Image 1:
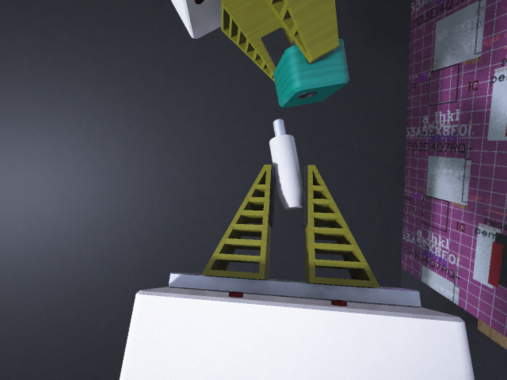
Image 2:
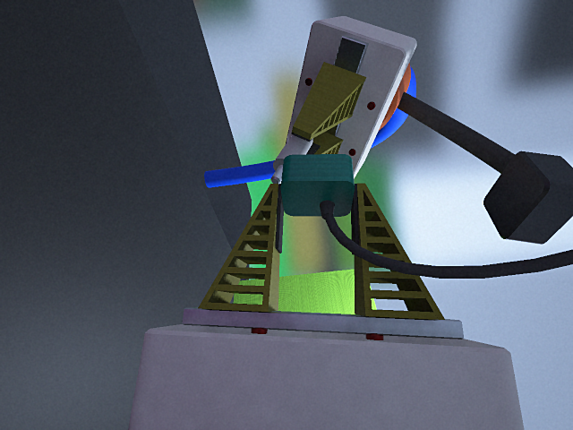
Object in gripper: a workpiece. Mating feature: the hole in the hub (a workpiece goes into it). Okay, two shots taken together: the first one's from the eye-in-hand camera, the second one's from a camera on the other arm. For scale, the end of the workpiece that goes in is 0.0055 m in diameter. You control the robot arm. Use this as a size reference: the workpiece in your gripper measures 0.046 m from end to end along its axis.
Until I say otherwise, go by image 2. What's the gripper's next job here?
Swing the workpiece's back end 19° to the left and 4° nearer to the camera, pivoting on its leading end. Shift the workpiece 2.43 cm to the right and 0.97 cm nearer to the camera. Then slide it straight in.
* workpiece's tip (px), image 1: [278, 120]
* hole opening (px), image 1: [307, 95]
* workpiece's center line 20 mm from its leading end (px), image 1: [284, 157]
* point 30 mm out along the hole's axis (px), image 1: [319, 166]
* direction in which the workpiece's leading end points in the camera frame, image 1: [-0.14, -0.96, 0.24]
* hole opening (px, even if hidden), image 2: [326, 177]
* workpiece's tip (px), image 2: [275, 181]
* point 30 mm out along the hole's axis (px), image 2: [325, 134]
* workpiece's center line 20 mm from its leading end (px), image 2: [290, 157]
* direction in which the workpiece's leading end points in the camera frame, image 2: [-0.39, 0.71, -0.58]
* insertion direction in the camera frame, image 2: [-0.07, 0.81, -0.58]
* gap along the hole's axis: 0.43 cm
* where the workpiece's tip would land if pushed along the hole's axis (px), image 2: [274, 188]
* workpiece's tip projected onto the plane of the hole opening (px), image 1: [276, 112]
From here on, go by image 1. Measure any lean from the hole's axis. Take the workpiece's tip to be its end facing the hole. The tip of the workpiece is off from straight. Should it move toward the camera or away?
toward
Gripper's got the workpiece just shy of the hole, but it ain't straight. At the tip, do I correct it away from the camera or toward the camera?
Toward
